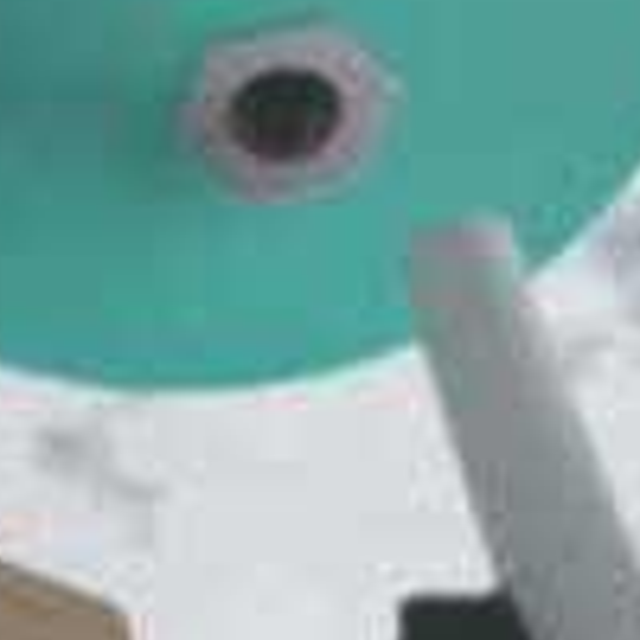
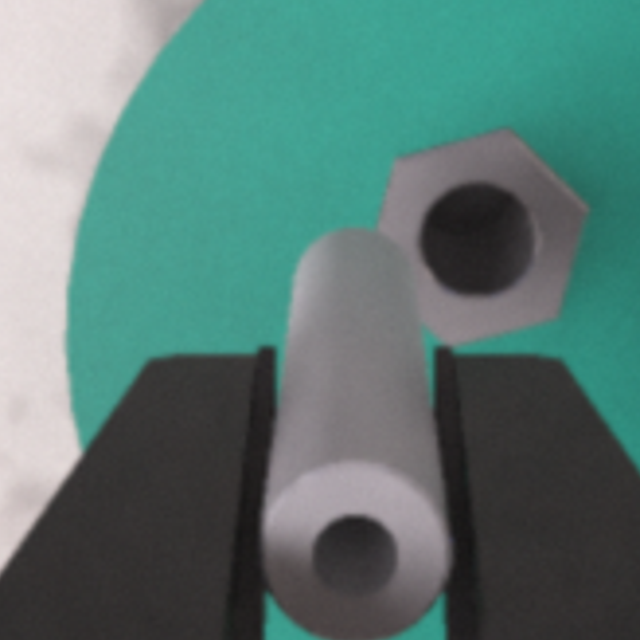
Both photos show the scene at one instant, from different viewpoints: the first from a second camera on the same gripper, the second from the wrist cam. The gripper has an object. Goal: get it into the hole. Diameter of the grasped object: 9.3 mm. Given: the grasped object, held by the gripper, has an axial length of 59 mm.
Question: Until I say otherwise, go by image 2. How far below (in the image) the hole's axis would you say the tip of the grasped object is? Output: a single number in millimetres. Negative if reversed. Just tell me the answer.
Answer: -0.2
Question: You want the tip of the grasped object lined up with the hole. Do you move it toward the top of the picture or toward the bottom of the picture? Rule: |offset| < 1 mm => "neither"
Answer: neither
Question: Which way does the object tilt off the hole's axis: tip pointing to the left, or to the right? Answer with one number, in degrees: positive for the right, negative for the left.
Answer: 0
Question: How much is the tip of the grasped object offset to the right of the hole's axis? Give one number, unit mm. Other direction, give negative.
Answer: -10.5
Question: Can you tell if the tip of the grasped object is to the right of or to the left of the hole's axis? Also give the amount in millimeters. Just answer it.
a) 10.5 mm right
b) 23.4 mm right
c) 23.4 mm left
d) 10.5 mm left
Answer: d
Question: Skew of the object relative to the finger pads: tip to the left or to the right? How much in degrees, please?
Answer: 0°
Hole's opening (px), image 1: (284, 117)
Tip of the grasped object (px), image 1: (456, 259)
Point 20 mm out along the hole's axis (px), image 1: (325, 269)
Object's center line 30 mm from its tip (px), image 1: (558, 550)
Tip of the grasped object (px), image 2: (355, 287)
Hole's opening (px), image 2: (478, 240)
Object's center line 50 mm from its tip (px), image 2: (355, 497)
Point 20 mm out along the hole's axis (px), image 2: (493, 293)
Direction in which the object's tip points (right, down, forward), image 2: [0.00, -0.17, 0.99]
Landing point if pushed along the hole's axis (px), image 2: (355, 238)
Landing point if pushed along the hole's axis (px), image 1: (406, 118)
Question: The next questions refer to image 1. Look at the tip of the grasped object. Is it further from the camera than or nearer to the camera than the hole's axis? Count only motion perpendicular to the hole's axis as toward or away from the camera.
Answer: Further
